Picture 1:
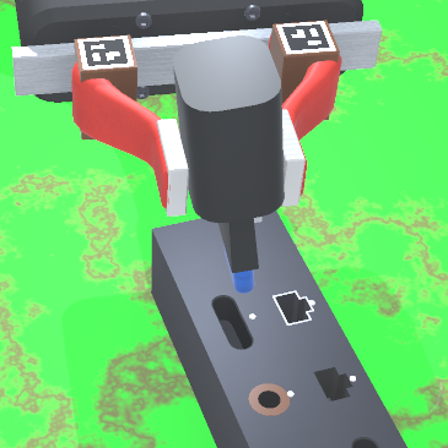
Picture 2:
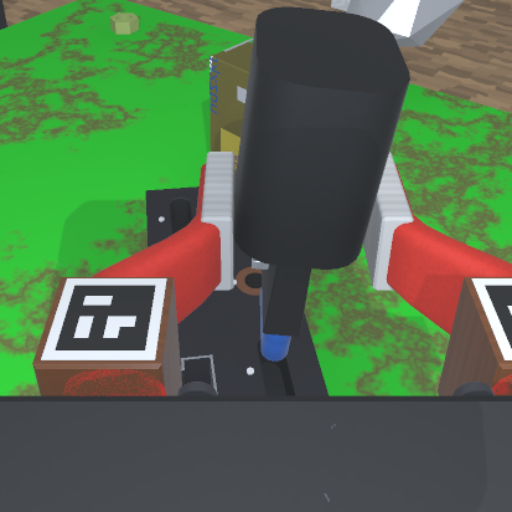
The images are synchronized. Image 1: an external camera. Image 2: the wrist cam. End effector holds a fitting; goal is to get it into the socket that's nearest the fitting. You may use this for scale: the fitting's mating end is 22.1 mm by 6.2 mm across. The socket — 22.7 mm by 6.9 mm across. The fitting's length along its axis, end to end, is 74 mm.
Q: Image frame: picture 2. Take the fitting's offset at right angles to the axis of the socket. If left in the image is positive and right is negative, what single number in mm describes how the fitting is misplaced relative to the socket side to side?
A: +1.5 mm
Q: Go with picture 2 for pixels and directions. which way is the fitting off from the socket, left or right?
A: left
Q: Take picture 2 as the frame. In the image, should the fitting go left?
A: No
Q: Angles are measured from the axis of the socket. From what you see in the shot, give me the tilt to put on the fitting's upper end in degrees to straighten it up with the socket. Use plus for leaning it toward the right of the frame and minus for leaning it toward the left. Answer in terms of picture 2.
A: -6°
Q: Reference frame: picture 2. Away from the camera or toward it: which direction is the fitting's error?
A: Toward the camera.
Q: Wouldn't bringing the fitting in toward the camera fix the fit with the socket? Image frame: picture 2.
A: No
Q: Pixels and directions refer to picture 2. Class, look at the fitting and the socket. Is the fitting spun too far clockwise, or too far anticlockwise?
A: clockwise
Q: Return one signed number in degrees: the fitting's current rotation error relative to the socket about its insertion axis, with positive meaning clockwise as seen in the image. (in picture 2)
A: 9
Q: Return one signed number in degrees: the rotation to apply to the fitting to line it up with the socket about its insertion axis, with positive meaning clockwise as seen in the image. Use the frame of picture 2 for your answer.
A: -9
